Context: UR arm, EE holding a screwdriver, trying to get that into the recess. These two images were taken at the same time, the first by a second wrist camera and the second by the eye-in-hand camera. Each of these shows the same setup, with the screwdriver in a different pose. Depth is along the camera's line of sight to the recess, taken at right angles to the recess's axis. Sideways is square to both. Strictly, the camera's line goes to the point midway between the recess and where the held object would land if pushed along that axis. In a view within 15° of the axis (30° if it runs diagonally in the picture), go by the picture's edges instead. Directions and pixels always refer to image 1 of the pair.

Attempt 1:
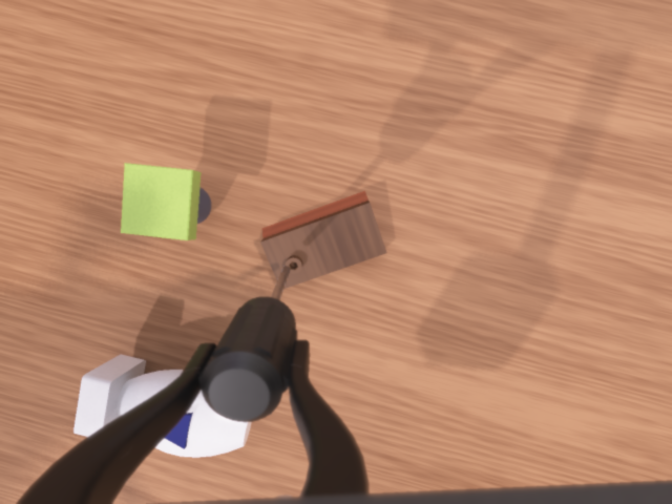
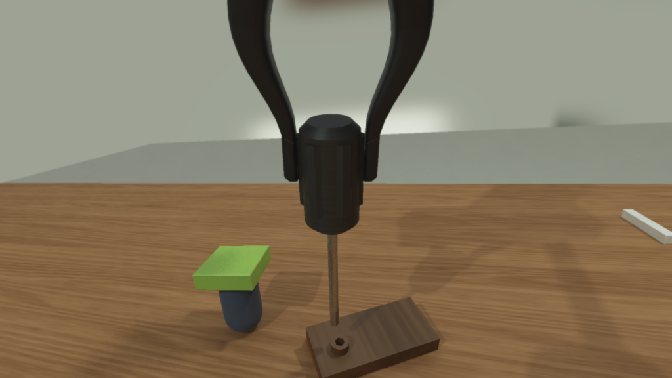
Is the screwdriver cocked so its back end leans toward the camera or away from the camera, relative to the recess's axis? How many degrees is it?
0°
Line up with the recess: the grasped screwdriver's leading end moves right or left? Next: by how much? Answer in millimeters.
right, 2.9 mm
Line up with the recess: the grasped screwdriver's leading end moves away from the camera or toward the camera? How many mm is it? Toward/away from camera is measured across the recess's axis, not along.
away, 0.9 mm
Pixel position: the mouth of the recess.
(293, 266)

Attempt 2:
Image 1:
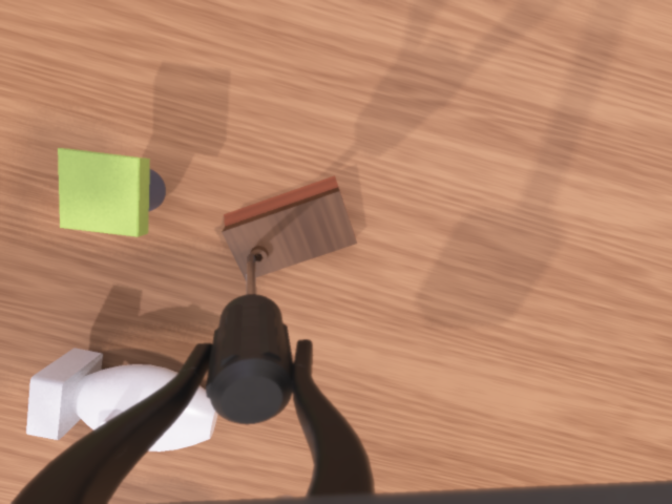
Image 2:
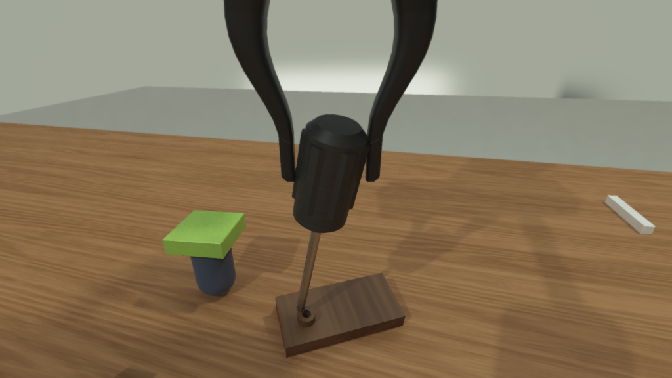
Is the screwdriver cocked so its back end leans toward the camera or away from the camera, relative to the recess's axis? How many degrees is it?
toward, 4°
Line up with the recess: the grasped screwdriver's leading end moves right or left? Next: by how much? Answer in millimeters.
right, 3.4 mm
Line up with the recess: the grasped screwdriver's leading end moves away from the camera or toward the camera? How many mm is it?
0.0 mm
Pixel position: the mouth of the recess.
(258, 257)

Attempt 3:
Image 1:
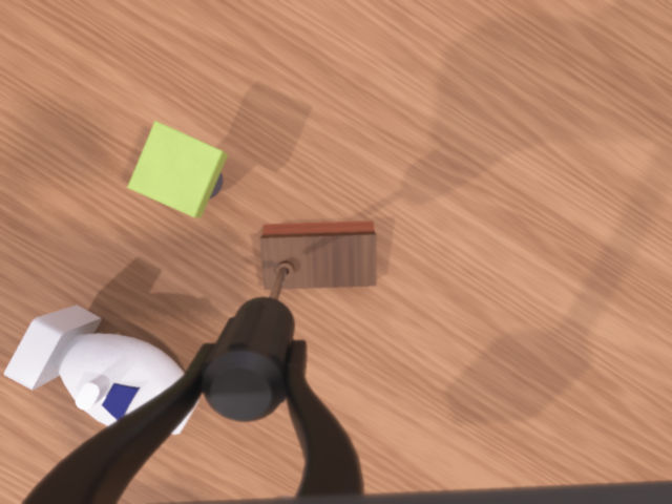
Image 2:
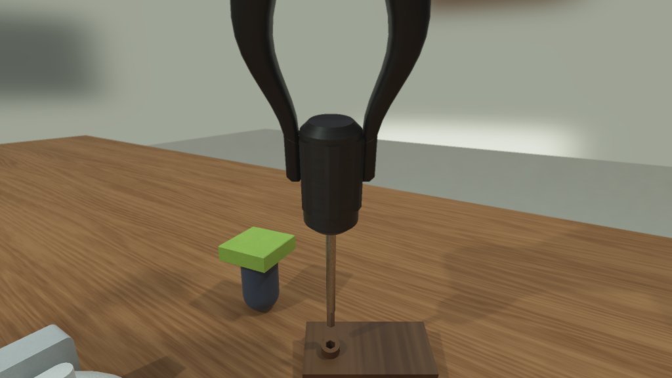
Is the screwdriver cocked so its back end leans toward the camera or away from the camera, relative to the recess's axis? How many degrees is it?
0°
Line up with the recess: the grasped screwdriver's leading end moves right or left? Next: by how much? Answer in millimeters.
right, 1.1 mm
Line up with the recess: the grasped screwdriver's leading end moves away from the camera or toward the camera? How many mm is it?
away, 3.5 mm
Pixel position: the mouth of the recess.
(285, 271)

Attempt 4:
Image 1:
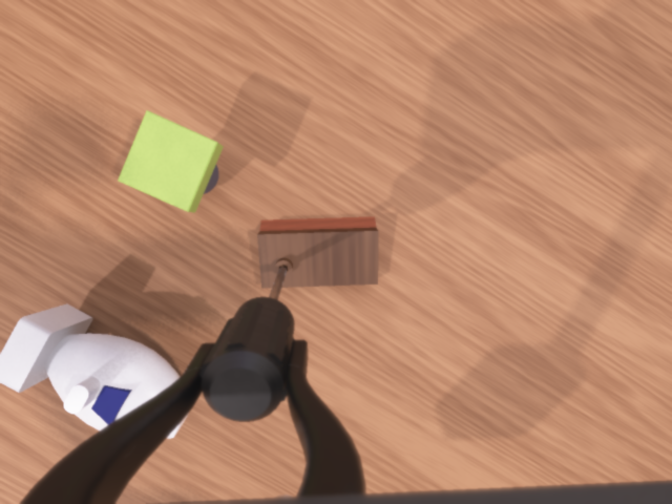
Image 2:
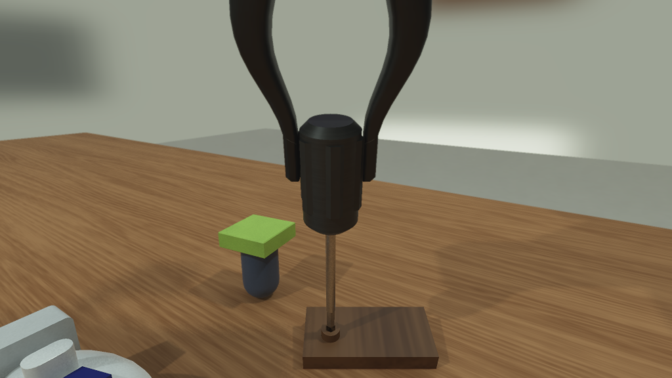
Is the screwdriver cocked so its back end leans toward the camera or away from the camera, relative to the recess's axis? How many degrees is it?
0°
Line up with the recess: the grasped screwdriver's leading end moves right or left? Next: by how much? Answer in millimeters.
0.0 mm
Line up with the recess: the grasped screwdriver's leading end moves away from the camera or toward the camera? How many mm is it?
0.0 mm
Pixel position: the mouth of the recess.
(283, 268)

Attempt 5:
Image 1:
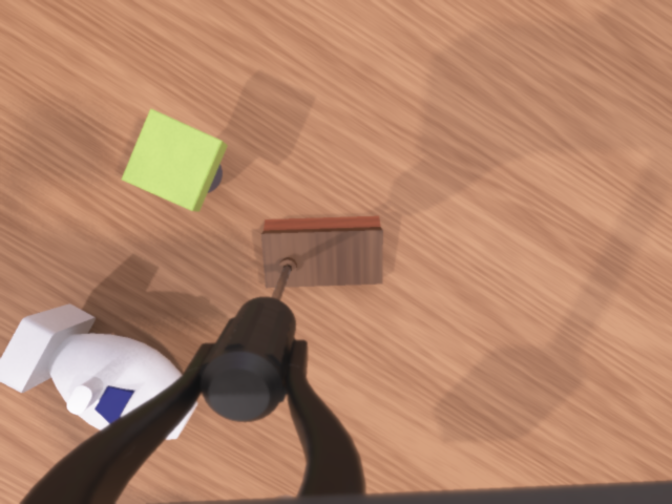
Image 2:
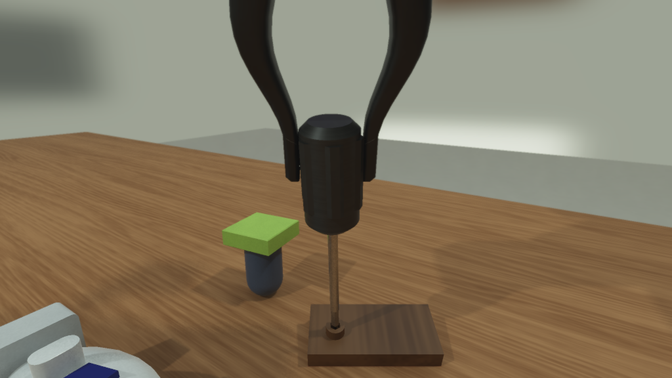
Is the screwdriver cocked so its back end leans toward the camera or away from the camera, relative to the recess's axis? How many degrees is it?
away, 1°
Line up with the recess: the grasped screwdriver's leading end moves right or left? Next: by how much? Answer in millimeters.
right, 0.1 mm
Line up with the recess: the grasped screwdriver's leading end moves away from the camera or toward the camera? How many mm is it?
toward, 0.1 mm
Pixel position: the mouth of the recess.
(287, 268)

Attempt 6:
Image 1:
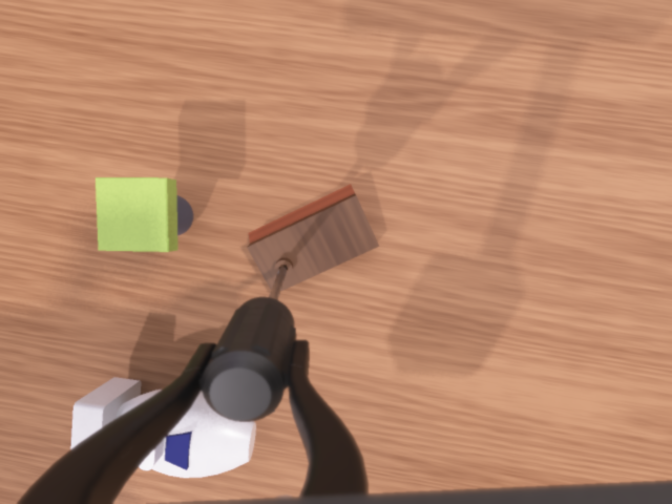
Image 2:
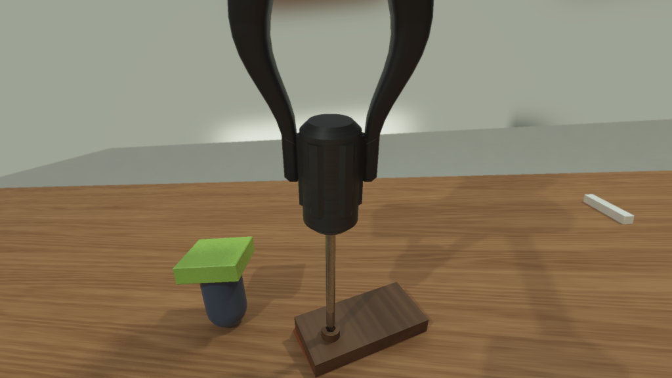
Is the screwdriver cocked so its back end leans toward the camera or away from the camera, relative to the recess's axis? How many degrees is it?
0°
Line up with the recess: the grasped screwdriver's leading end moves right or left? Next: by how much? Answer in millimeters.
0.0 mm
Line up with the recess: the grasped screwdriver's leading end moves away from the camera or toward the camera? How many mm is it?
toward, 0.1 mm
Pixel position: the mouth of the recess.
(283, 268)
